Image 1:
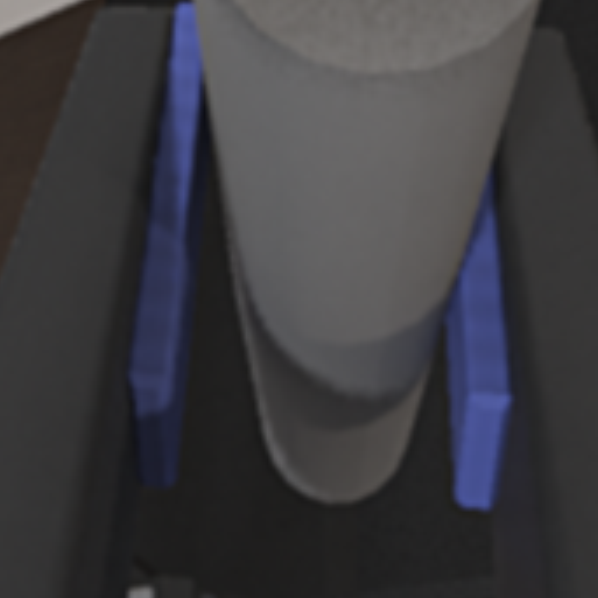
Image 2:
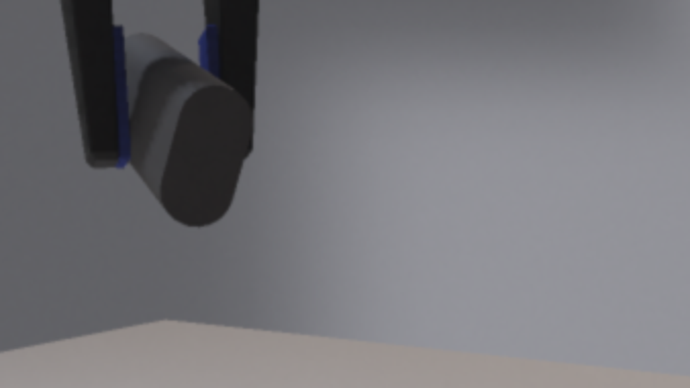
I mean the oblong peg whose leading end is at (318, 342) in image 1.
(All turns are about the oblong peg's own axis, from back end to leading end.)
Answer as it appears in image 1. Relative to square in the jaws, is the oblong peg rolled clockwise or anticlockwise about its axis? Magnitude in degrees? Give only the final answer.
Anticlockwise, 16°
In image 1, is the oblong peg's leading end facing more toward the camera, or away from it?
Away
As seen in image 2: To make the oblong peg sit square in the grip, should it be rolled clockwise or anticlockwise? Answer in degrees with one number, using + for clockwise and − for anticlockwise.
-16
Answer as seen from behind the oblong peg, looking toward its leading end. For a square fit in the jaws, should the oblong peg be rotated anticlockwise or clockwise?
Clockwise
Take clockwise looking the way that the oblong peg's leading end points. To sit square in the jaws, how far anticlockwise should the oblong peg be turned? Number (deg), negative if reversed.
-16
